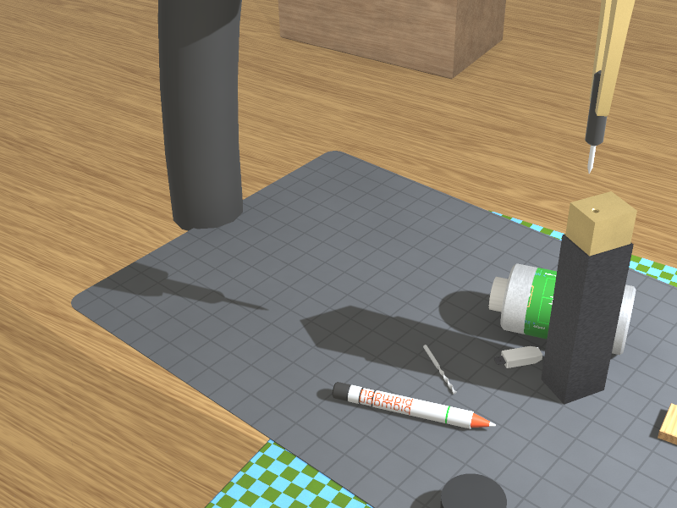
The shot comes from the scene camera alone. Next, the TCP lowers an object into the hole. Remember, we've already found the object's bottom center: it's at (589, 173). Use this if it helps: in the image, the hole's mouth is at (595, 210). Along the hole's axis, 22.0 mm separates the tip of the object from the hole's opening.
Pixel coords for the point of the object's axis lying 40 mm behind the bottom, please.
(597, 116)

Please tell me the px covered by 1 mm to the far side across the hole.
0.8

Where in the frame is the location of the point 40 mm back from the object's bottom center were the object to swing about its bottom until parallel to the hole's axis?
(598, 116)

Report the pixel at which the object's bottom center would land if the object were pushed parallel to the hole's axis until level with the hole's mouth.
(584, 203)

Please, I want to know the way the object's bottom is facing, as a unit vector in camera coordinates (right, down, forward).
[0.03, 0.81, 0.59]

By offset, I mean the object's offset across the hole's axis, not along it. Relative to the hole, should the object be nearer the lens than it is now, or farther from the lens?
Nearer

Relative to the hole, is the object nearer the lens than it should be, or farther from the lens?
Farther

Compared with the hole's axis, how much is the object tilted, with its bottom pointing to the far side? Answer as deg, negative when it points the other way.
1
